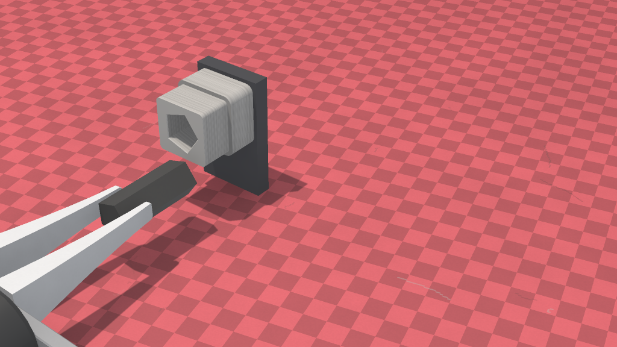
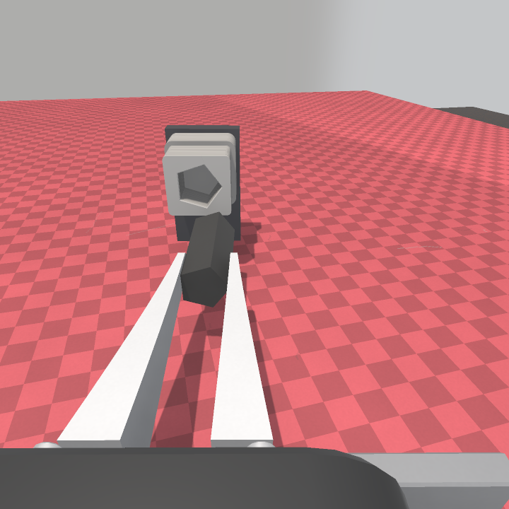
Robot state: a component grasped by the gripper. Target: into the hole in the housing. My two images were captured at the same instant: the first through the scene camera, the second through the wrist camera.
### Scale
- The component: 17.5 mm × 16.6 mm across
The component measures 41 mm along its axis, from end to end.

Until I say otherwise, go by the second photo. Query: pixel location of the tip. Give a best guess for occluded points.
[213, 229]

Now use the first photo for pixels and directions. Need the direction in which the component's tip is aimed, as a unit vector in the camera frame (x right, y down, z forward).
[0.62, -0.44, 0.65]

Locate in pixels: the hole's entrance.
[180, 132]

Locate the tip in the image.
[182, 175]

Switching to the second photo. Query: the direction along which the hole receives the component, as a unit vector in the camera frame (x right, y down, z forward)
[-0.03, -0.52, 0.85]

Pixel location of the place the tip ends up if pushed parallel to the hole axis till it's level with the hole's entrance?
[214, 222]

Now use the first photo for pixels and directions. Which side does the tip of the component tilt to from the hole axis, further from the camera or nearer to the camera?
Nearer

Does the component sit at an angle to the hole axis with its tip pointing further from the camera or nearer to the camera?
Nearer

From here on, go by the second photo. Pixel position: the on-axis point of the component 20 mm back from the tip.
[209, 254]

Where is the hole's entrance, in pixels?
[198, 187]

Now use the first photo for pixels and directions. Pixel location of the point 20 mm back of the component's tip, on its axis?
[149, 196]

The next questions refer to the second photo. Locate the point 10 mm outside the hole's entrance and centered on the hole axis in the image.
[195, 196]

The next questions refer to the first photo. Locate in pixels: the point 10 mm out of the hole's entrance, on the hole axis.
[164, 141]

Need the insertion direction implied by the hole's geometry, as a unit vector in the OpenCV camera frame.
[0.60, -0.43, 0.67]

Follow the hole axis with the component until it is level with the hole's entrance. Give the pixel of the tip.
[193, 168]

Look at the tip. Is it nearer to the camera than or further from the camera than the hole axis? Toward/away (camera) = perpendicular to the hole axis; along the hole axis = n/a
Further

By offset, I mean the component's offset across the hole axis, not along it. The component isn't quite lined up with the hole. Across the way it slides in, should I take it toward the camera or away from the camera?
toward

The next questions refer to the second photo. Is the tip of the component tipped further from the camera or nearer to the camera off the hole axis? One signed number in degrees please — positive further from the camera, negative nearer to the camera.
-2
